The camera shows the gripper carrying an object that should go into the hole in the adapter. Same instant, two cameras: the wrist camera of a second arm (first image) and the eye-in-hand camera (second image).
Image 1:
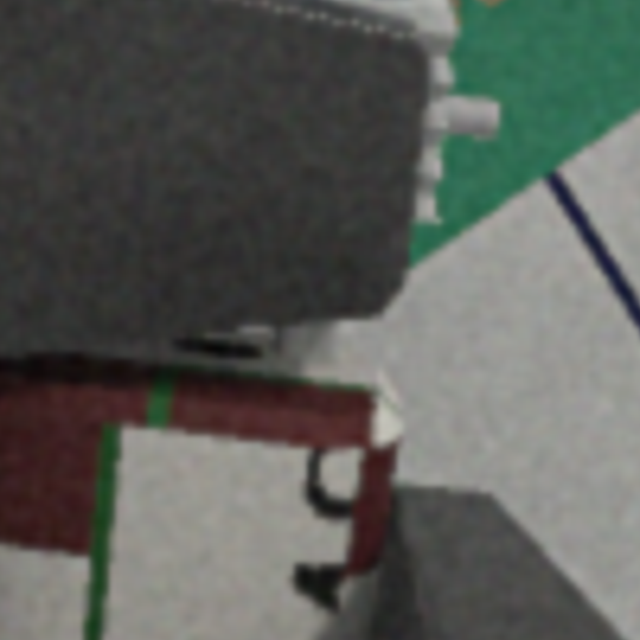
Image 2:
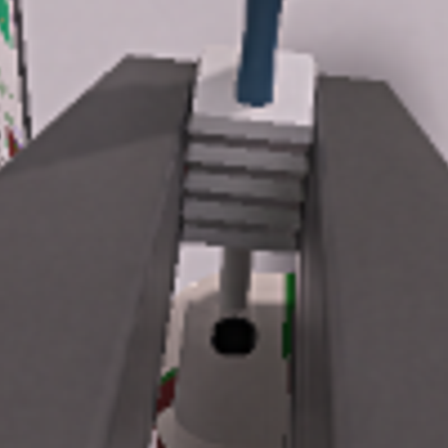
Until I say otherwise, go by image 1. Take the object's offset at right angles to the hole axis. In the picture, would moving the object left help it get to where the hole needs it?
Yes
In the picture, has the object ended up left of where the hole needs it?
No
